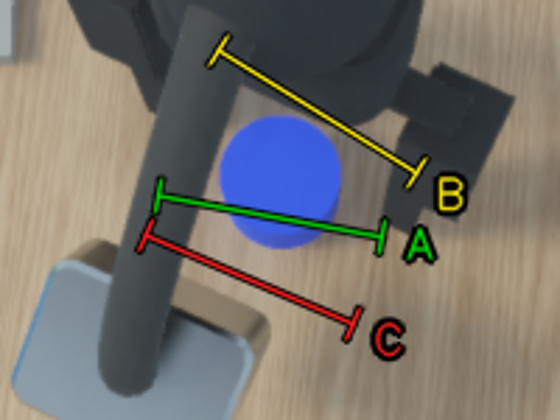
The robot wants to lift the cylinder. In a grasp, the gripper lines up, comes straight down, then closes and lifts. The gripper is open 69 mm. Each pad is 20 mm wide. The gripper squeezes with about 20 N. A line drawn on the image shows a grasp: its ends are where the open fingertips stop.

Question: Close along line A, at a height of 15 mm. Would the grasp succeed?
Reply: Yes
